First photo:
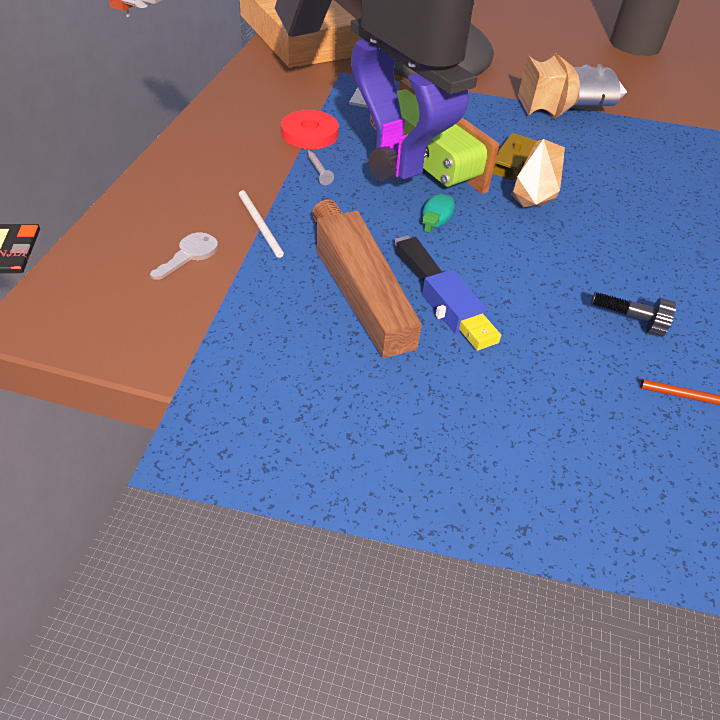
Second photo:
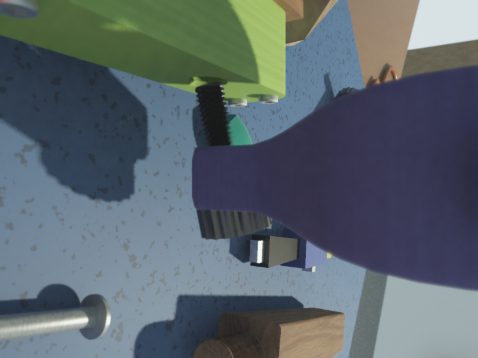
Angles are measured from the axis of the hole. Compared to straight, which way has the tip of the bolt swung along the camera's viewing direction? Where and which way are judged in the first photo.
Away from the camera
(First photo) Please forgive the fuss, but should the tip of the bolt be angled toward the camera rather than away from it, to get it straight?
Yes
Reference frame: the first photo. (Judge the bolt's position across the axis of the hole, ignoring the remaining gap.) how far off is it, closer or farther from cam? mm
closer, 0.9 mm
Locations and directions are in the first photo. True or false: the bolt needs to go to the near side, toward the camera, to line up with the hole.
False
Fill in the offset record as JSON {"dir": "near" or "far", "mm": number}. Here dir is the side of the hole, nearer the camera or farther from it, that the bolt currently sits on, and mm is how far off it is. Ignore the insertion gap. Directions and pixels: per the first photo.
{"dir": "near", "mm": 0.9}
